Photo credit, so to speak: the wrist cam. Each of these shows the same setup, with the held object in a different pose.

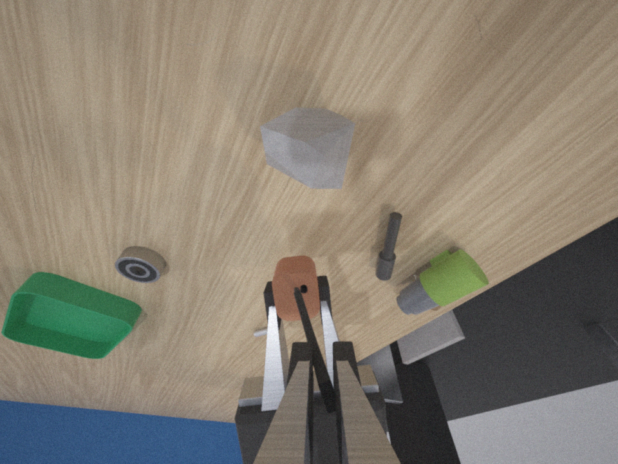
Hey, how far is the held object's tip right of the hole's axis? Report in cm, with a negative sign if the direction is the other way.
-0.42
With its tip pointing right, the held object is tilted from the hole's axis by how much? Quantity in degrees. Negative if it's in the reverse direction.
-9
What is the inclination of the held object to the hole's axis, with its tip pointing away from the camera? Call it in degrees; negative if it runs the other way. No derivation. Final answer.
2
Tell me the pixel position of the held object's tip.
[296, 290]
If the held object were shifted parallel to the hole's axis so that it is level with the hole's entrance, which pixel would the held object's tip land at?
[296, 289]
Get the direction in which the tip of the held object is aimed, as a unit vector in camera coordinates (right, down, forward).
[-0.18, -0.22, 0.96]
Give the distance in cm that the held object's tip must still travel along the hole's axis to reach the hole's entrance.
0.09 cm

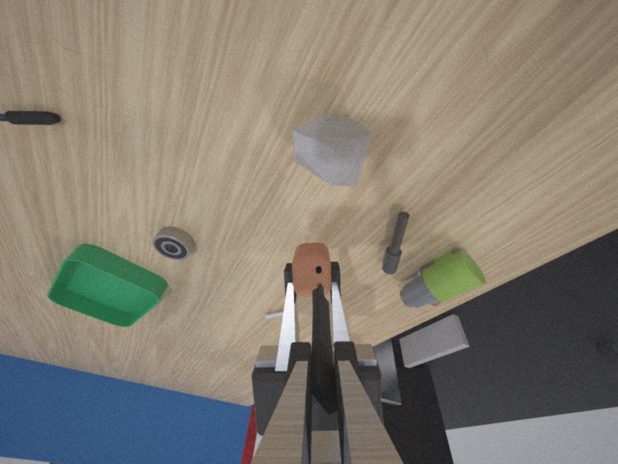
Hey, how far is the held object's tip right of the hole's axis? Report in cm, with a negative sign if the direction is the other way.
0.08
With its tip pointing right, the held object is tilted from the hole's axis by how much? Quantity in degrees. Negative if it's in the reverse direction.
0
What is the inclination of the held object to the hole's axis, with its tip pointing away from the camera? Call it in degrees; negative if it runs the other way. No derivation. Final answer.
0
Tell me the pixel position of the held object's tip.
[320, 286]
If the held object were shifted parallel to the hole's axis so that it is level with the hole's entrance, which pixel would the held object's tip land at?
[319, 267]
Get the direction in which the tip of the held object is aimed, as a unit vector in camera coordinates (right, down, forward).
[0.03, -0.25, 0.97]
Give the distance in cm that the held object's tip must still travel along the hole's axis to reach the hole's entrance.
2.85 cm

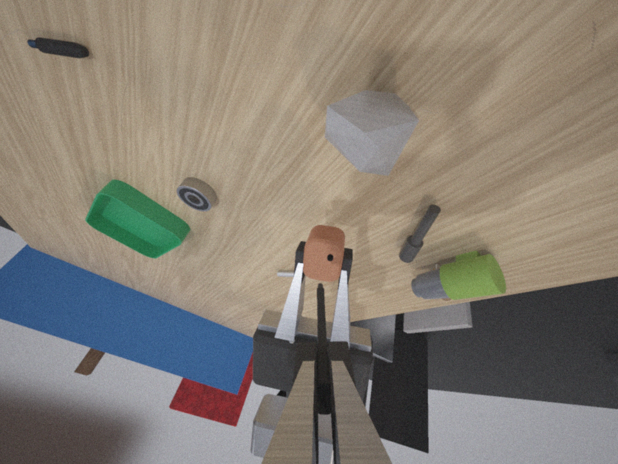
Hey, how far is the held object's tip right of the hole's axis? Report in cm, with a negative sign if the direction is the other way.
-0.25
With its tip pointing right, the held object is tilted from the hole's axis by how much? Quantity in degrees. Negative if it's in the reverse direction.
-7
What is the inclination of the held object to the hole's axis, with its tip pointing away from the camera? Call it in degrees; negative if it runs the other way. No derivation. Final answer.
11
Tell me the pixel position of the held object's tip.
[320, 286]
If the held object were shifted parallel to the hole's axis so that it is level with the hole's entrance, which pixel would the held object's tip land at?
[325, 261]
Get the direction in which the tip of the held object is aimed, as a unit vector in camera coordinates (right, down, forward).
[0.03, -0.25, 0.97]
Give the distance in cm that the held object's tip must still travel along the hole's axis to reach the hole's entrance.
2.94 cm

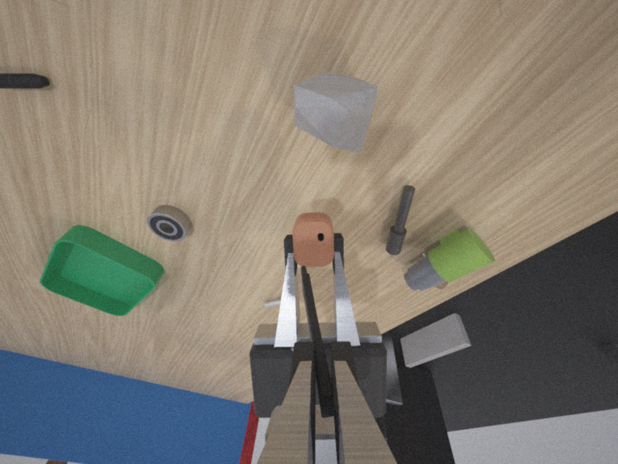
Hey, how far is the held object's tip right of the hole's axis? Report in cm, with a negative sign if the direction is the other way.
-0.98
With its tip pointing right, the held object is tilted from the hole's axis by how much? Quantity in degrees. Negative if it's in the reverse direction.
-9
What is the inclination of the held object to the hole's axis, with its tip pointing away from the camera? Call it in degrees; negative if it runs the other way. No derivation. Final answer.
-12
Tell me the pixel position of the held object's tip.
[303, 268]
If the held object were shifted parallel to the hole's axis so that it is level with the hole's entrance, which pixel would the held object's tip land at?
[305, 254]
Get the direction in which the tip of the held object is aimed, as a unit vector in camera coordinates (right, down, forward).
[-0.12, -0.44, 0.89]
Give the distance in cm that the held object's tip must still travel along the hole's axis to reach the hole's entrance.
2.61 cm

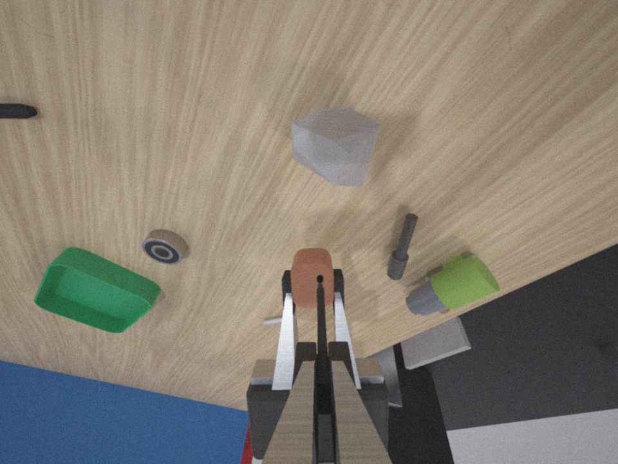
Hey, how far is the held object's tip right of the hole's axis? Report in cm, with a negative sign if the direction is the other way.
0.00
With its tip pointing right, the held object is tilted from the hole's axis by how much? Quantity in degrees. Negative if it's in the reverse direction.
0
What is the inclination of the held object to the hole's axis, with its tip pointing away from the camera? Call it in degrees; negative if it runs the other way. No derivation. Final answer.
0
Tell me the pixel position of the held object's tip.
[320, 286]
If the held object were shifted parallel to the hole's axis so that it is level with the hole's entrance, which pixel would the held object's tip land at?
[320, 279]
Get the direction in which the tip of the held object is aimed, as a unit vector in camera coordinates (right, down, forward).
[0.03, -0.25, 0.97]
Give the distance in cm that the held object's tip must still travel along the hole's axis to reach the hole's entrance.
1.04 cm
